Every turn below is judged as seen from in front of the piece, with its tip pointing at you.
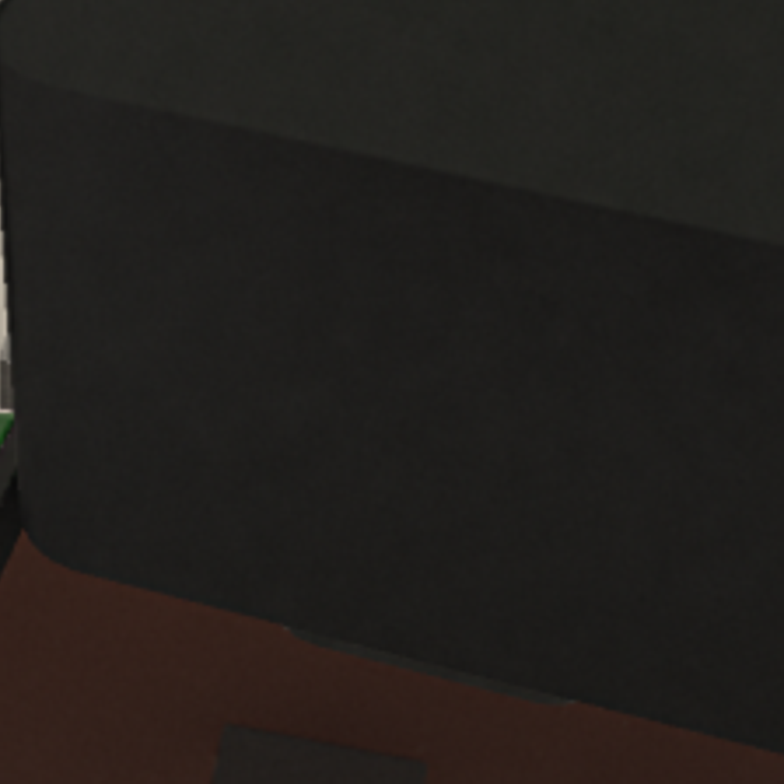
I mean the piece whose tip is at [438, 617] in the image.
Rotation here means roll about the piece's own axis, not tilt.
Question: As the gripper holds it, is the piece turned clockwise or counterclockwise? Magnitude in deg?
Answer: counterclockwise, 11°
